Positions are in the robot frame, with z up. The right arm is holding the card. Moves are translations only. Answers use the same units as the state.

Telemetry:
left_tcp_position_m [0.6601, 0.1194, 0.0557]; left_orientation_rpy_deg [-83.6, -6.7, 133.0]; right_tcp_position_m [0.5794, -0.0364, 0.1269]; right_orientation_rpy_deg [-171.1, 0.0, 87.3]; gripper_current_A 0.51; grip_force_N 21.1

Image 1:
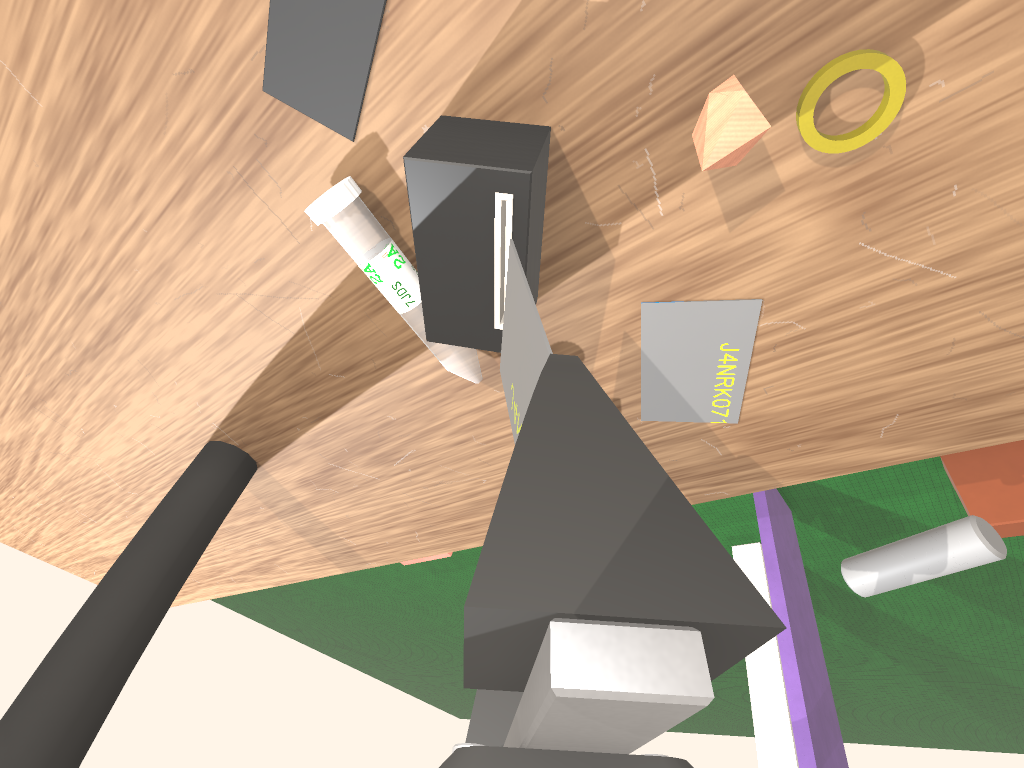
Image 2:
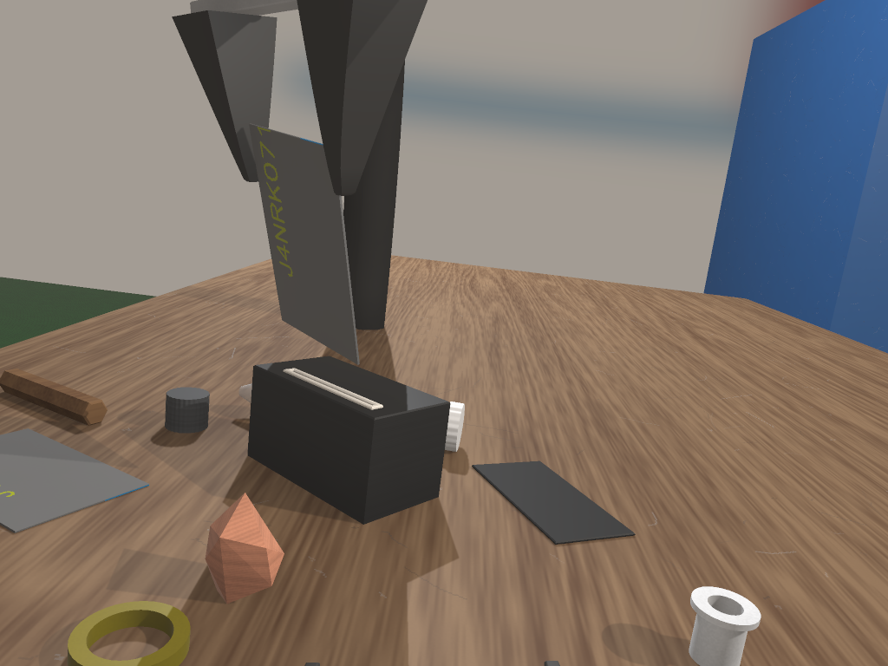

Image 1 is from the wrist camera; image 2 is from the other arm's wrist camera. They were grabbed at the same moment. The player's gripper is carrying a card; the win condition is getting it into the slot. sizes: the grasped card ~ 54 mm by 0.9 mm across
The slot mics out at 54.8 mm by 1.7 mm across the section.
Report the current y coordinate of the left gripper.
0.1194 m
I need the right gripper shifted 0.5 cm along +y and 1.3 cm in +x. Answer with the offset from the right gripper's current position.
[0.0130, 0.0050, 0.0000]
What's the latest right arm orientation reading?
[-171.1, 0.0, 87.3]
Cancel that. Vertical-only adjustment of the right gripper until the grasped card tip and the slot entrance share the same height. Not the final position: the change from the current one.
[0.0000, 0.0000, -0.0192]
